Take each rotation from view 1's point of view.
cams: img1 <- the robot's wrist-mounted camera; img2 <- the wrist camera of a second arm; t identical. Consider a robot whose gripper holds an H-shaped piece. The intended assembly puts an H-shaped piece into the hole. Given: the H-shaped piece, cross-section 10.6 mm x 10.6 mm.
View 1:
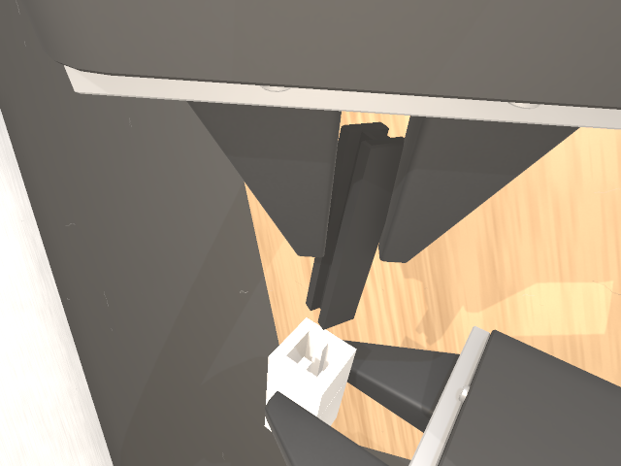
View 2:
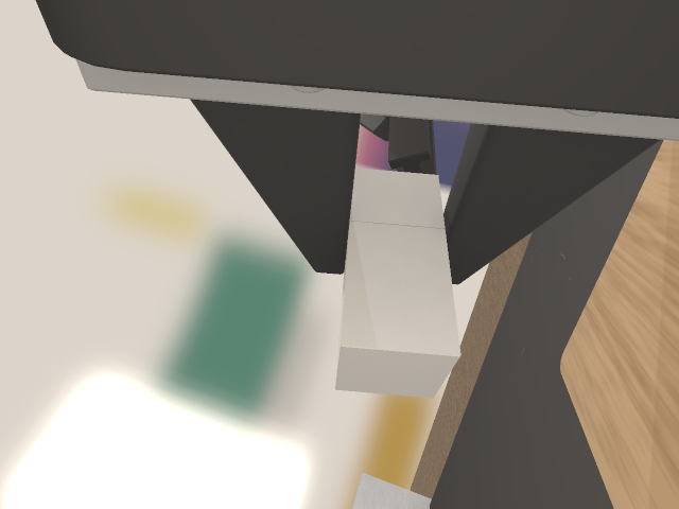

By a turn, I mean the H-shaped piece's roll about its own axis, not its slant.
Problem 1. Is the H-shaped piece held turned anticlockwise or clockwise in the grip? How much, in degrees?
Anticlockwise, 31°
